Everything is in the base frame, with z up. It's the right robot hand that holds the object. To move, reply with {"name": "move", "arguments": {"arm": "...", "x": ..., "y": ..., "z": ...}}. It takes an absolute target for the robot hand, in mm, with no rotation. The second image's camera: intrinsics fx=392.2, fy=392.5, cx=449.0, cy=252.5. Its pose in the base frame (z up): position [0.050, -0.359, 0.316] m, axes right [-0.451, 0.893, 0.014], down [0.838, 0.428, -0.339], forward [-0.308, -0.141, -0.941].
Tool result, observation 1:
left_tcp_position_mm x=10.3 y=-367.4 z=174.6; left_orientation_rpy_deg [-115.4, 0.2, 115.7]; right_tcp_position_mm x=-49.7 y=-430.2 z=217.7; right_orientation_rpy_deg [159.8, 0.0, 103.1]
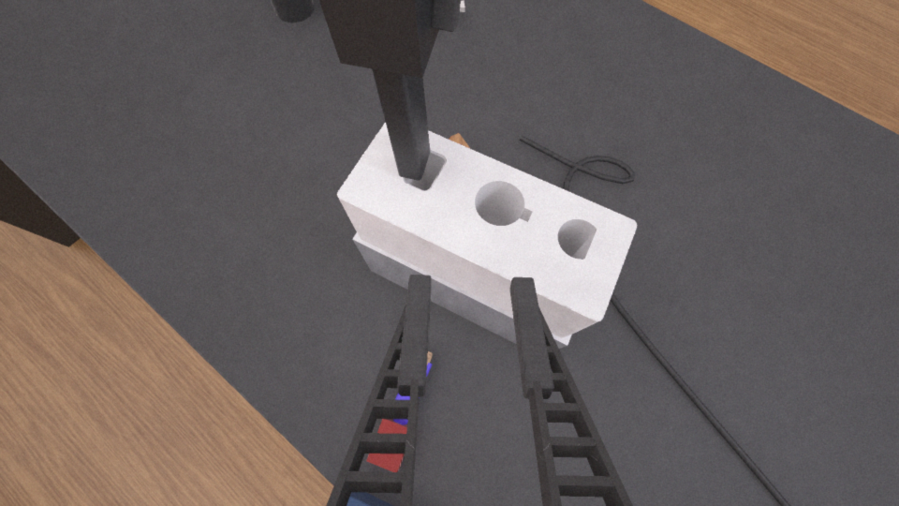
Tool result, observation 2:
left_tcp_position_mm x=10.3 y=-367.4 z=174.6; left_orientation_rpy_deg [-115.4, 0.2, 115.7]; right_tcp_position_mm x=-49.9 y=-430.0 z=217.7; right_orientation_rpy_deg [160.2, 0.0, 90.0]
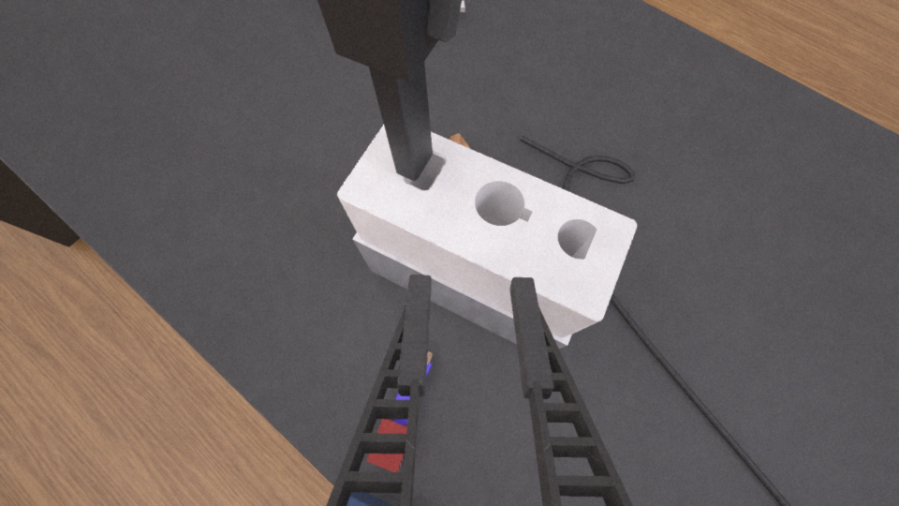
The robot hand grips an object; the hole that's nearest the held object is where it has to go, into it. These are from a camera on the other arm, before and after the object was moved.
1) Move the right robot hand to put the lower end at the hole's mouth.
{"name": "move", "arguments": {"arm": "right", "x": -49.2, "y": -423.3, "z": 217.4}}

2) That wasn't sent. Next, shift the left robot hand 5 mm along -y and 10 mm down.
{"name": "move", "arguments": {"arm": "left", "x": 10.3, "y": -372.4, "z": 164.6}}
